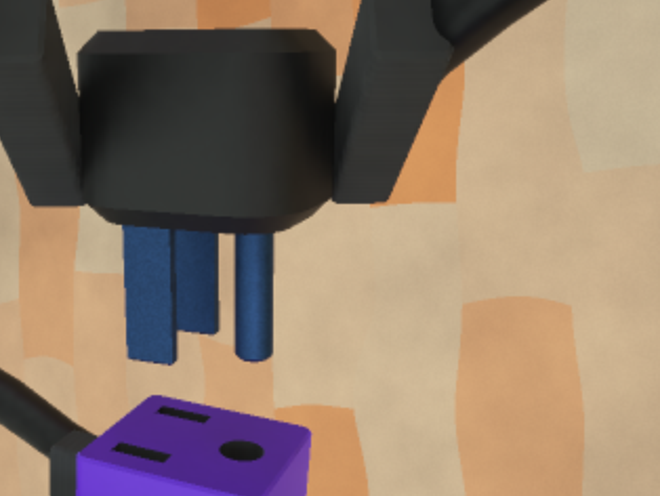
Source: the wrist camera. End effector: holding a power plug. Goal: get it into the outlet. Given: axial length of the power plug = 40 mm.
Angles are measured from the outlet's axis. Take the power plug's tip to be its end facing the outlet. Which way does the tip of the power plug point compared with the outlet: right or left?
Right

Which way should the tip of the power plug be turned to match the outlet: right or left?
Left

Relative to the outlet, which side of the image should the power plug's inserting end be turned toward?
Left

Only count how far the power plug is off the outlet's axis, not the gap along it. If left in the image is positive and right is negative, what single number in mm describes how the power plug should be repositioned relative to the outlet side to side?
+1 mm

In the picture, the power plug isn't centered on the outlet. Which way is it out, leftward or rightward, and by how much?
Rightward, 1 mm

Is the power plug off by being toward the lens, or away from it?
Away from the lens, 2 mm.
